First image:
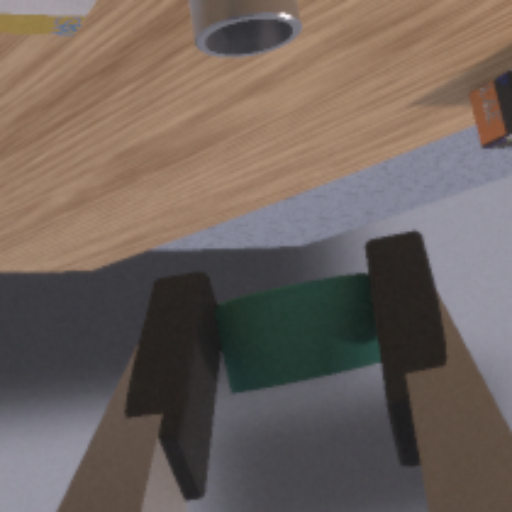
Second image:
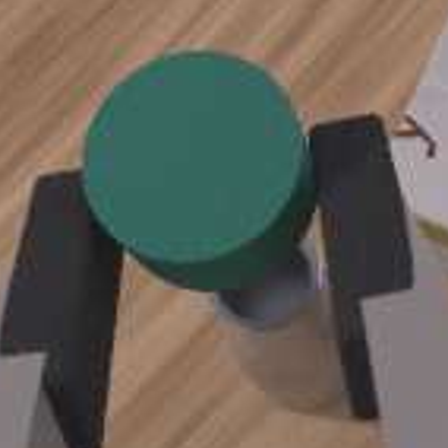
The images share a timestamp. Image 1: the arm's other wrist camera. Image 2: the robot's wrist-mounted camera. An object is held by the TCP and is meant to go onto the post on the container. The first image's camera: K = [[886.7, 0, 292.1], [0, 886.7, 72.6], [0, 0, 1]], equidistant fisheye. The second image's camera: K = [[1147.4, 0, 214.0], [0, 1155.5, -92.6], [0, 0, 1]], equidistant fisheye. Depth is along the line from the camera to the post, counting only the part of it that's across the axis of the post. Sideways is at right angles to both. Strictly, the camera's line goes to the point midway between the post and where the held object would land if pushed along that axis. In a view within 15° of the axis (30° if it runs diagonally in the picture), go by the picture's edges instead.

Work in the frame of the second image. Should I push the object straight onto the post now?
Yes. It's lined up and straight, so slide it straight on.
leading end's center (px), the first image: [291, 291]
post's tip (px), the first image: [248, 37]
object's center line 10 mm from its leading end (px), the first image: [307, 362]
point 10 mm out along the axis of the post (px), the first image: [259, 101]
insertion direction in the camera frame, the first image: [-0.17, -0.93, 0.32]
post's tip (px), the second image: [262, 274]
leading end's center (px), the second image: [215, 192]
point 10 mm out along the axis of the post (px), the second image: [251, 256]
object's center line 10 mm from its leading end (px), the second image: [194, 160]
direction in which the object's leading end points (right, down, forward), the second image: [0.21, 0.54, 0.82]
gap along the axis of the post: 37.7 mm
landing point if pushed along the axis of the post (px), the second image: [262, 277]
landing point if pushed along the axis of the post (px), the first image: [248, 36]
